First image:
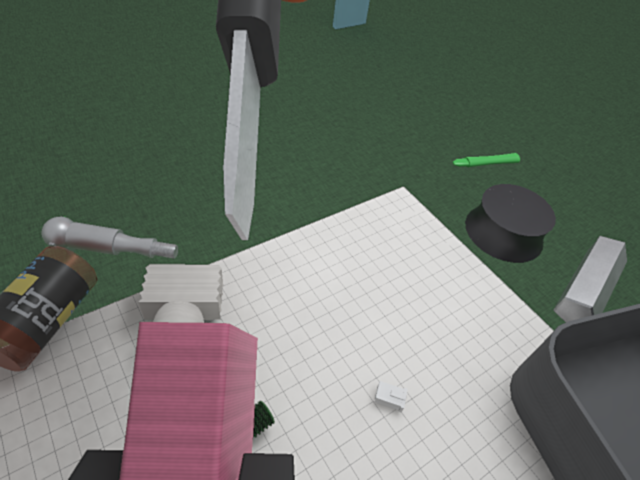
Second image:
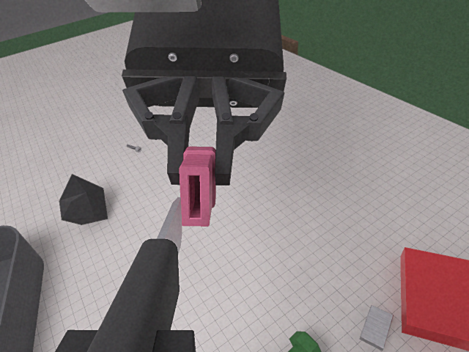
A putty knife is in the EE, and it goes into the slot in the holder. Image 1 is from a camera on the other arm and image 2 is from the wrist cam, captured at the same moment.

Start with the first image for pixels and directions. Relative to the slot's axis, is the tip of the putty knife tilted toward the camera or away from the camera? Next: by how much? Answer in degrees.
0 degrees
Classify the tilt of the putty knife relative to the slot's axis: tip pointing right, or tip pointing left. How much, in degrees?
0 degrees
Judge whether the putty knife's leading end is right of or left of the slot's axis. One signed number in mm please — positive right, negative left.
+4
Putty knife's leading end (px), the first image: x=237, y=228
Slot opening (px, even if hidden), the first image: x=208, y=331
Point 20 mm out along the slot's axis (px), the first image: x=217, y=221
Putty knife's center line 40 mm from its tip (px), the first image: x=249, y=45
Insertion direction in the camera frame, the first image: [-0.02, 0.96, -0.27]
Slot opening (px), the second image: x=194, y=197
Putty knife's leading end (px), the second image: x=180, y=215
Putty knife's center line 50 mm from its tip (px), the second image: x=150, y=298
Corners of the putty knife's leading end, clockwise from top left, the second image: x=177, y=197, x=180, y=197, x=182, y=232, x=179, y=232
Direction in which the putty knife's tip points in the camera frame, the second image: [0.00, -0.32, 0.95]
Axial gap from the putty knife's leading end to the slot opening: 19 mm
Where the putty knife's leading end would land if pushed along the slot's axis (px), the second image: x=186, y=197
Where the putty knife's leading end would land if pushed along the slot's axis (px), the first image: x=230, y=331
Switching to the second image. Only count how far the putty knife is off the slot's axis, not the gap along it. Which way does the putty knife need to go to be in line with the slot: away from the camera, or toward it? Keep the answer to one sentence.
It needs to go toward the camera.
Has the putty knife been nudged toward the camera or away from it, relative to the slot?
Away from it
